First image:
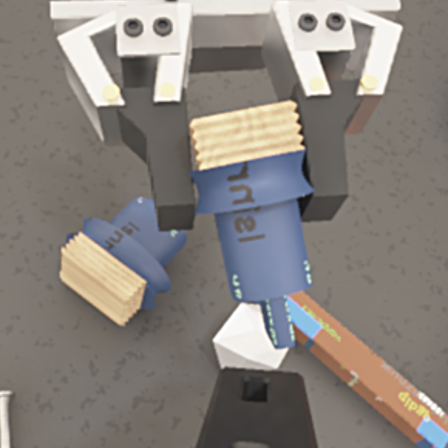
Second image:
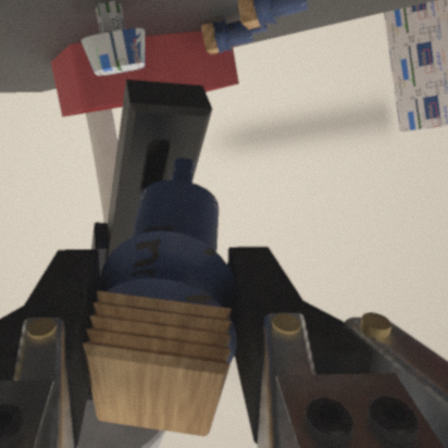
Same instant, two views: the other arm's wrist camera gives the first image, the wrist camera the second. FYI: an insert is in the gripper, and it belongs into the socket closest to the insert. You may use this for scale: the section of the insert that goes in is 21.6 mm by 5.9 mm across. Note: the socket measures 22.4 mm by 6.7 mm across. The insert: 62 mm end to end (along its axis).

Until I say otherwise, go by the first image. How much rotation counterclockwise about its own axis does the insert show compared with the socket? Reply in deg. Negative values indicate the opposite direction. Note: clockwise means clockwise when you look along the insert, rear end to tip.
8
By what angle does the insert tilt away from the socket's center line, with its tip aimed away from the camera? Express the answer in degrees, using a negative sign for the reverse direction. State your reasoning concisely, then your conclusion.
If it were straight, the insert would be seen about 79° from end-on
It's seen about 74° from end-on
Its rear end leans 79 - 74 = 5° toward the camera, so its tip points away from the camera
=> 5
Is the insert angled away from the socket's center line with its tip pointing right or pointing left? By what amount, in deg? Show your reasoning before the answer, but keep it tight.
Tip at (279, 338)
50 mm back along its center line: (244, 160)
If it were straight, that would be at (292, 157)
The difference has a component of 47.3 px left
At about 3.69 px/mm, that's 47.3 / 3.69 = 12.8 mm
Its rear end leans asin(12.8 / 50) = 15° that way, so its tip points right
=> right, 15°
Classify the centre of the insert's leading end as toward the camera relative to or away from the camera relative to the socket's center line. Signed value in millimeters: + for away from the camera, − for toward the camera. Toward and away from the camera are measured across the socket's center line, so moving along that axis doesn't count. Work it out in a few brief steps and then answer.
The first image: tip at (279, 338), socket at (255, 388)
The second image: tip at (182, 183), socket at (156, 168)
Let g be the gap along the axis, d the offset away from the first image's camera, and s the offset to the right in the first image
s ≈ 5.6 mm
In the first image it looks 13.9 mm out along the axis: 0.96 g + 0.27 d = 13.9
In the second image it looks 5.9 mm out along the axis: 0.66 g - 0.71 d + 0.24 s = 5.9
Solving: g = 12.9 mm, d = 5.6 mm
=> 5.6
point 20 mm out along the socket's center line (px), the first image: (260, 314)
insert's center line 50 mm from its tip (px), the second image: (160, 343)
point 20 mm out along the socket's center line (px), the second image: (164, 212)
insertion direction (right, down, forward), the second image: [-0.15, -0.63, 0.76]
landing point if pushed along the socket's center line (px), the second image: (176, 156)
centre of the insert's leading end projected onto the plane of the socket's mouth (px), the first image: (276, 384)
